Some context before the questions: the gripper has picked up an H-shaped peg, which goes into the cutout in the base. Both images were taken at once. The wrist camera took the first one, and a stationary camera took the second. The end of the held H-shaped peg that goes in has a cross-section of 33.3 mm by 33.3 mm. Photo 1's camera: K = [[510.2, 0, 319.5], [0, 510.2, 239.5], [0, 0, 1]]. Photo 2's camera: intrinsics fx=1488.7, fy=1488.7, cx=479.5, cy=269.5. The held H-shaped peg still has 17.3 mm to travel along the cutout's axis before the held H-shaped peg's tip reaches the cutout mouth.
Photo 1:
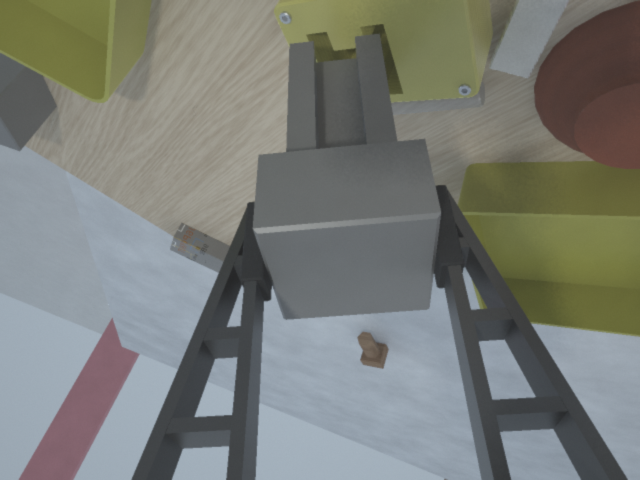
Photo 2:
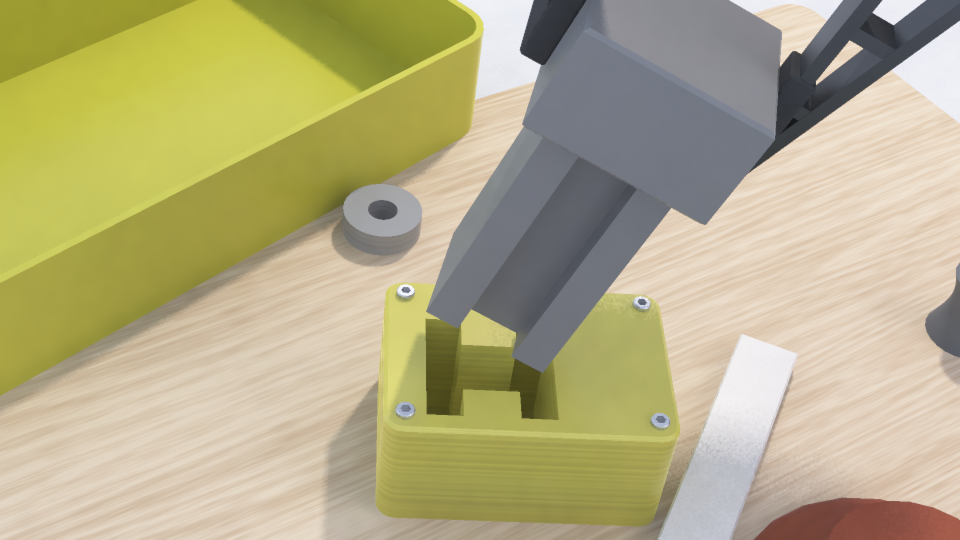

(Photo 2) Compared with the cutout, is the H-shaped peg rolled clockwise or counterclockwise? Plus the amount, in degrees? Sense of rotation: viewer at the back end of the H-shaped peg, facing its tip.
Clockwise, 14.2°
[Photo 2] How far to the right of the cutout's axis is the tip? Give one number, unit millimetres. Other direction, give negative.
-1.1
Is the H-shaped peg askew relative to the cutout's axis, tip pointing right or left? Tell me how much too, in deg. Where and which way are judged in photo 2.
Left, 20.5°
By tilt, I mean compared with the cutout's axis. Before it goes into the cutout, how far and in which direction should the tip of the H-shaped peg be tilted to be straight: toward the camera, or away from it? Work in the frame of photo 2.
2.7° away from the camera
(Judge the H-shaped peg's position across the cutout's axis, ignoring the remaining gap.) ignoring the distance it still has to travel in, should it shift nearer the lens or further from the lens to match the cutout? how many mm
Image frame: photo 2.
nearer the lens, 7.4 mm
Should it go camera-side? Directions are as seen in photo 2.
Yes.
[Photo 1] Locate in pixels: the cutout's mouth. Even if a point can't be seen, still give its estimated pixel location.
(355, 64)
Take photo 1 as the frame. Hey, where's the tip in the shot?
(337, 77)
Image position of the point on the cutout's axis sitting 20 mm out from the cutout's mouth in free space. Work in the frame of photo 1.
(341, 97)
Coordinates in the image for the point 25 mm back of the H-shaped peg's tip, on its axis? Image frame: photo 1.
(340, 118)
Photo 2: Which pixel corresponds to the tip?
(496, 301)
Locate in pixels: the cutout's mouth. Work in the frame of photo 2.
(490, 367)
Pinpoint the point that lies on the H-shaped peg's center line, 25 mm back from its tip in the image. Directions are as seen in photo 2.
(542, 236)
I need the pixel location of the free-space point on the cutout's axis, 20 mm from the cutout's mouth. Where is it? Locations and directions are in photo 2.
(499, 314)
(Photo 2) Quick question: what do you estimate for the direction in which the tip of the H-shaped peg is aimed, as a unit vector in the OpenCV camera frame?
[-0.45, 0.65, 0.61]
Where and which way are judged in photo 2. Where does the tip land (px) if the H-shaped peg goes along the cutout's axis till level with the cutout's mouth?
(489, 347)
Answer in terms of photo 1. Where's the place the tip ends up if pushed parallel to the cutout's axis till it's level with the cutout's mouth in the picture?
(350, 49)
